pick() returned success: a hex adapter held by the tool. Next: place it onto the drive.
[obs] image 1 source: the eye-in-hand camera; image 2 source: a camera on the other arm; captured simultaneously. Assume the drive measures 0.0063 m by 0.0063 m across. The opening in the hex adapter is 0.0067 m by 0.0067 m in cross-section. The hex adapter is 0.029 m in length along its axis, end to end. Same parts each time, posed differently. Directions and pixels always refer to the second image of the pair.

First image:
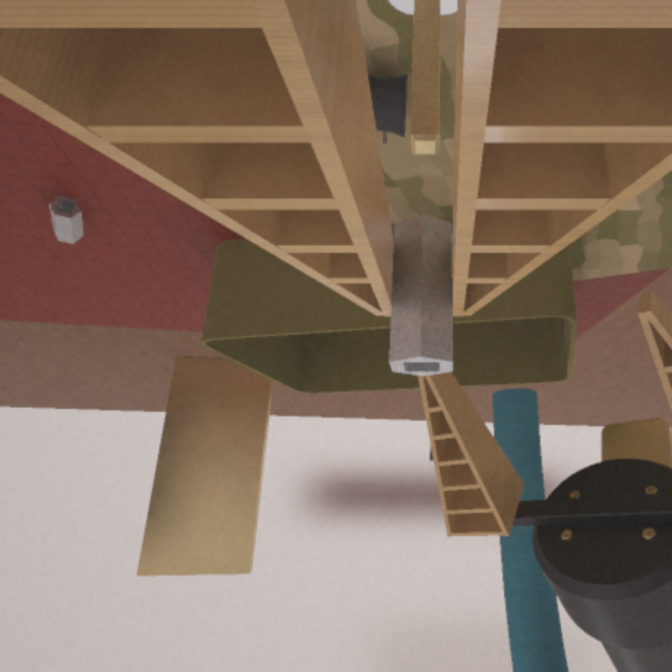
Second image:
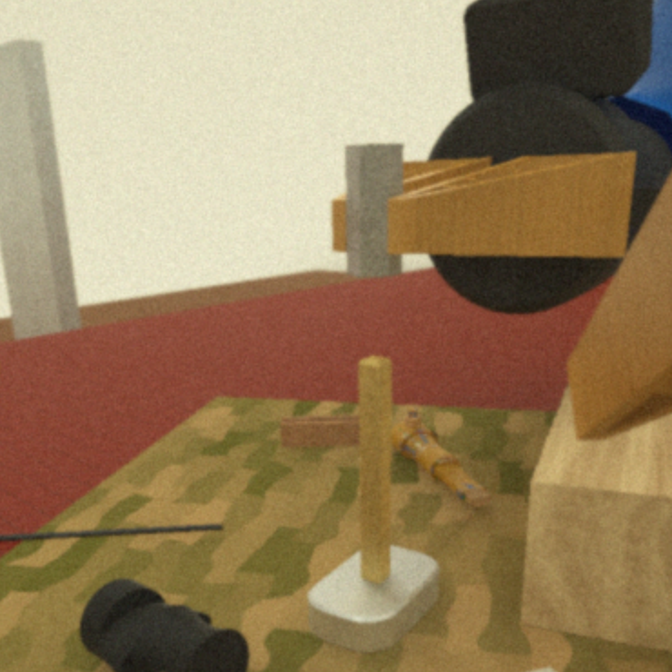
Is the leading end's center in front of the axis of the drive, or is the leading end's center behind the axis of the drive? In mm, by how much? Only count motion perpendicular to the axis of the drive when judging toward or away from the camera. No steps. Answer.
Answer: 0 mm
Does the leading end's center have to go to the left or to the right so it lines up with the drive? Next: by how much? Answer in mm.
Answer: 0 mm

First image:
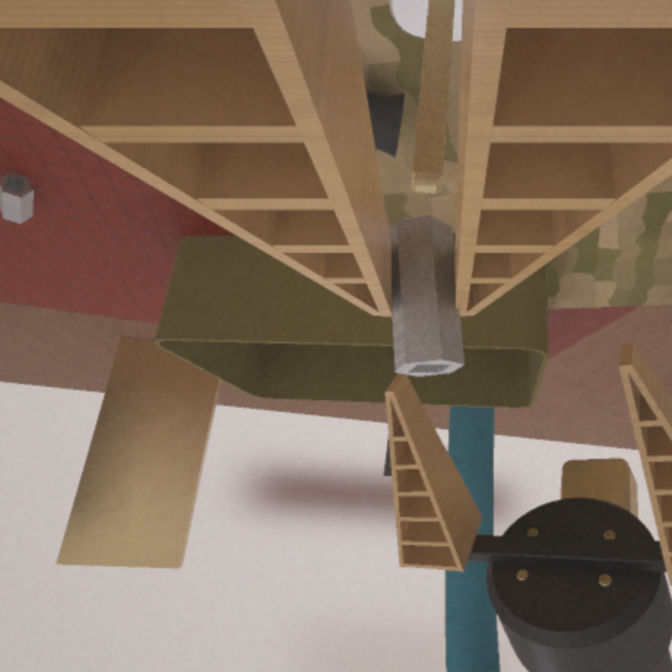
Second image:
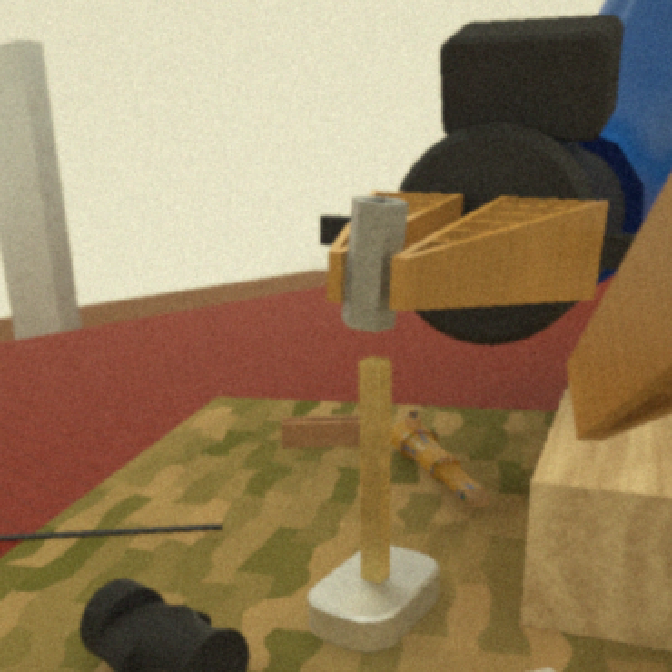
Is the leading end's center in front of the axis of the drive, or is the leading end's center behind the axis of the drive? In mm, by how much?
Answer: in front, 2 mm
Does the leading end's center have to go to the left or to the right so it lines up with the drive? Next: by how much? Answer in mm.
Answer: right, 2 mm

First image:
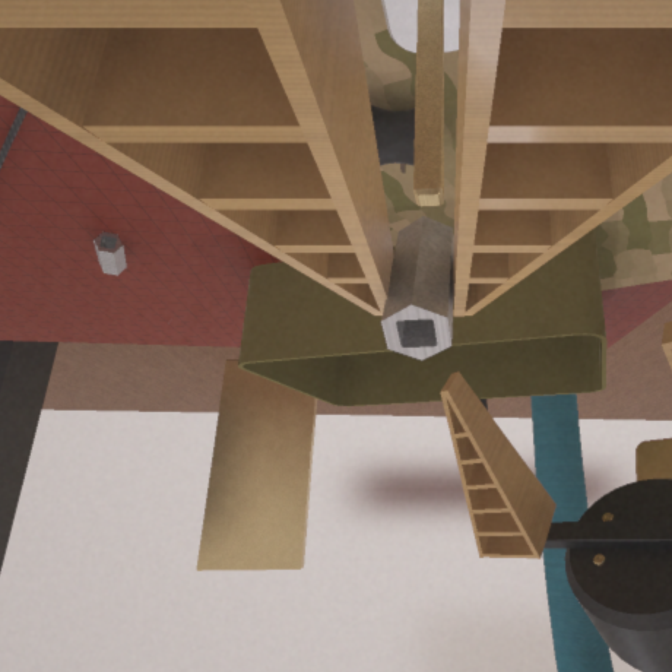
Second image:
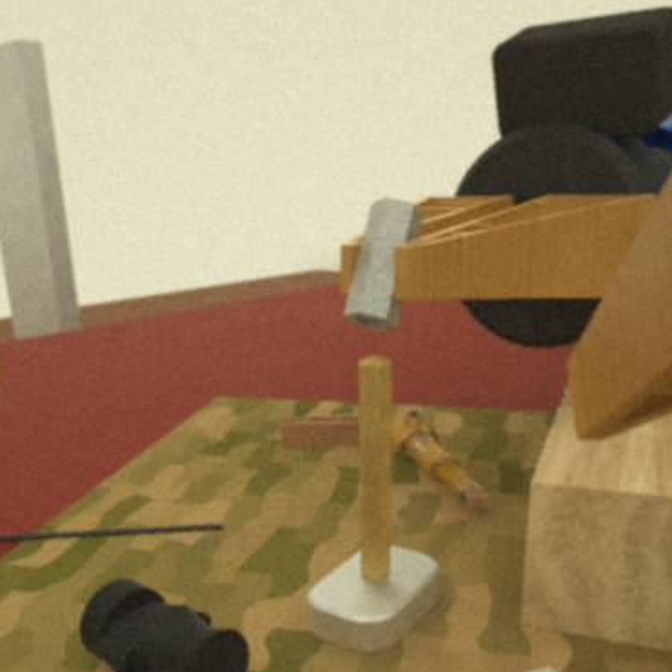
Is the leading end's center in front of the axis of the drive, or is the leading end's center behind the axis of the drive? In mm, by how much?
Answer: in front, 1 mm
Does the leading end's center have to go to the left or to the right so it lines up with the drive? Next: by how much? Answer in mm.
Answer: right, 1 mm
